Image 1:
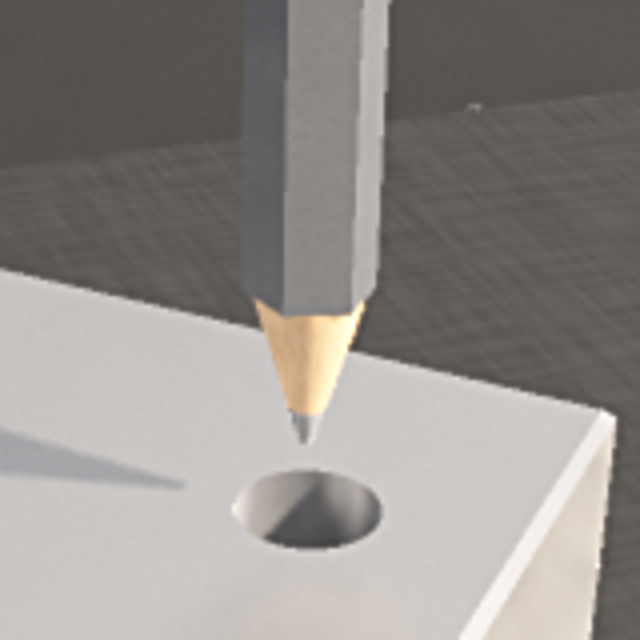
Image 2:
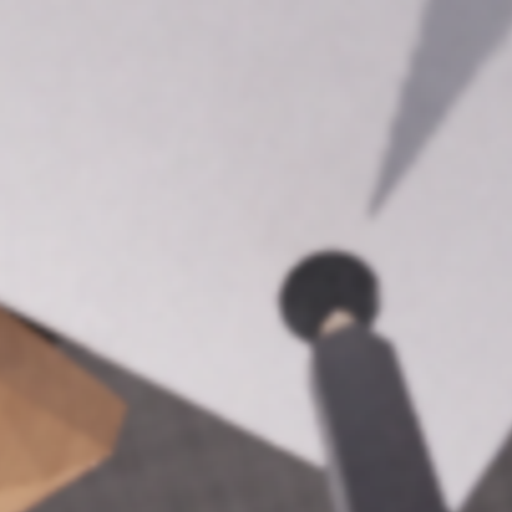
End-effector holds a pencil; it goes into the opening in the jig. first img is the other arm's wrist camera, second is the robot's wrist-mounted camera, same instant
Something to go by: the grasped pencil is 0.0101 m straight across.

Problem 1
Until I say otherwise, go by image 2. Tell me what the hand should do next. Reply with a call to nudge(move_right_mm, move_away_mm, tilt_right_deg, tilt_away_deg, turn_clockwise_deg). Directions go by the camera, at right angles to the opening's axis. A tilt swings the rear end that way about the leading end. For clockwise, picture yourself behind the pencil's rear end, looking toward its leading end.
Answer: nudge(-0.2, 0.4, 0, 0, 0)
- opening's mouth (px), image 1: [308, 509]
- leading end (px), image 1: [305, 441]
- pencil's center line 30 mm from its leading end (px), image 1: [314, 74]
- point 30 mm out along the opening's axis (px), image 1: [318, 157]
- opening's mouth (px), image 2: [330, 299]
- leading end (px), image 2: [337, 317]
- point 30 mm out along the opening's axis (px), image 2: [361, 409]
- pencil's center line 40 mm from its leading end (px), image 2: [382, 477]
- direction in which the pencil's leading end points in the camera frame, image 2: [0.01, -0.40, 0.91]
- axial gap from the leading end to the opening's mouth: 6.2 mm
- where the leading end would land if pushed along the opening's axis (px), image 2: [331, 296]
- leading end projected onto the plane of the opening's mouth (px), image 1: [303, 508]
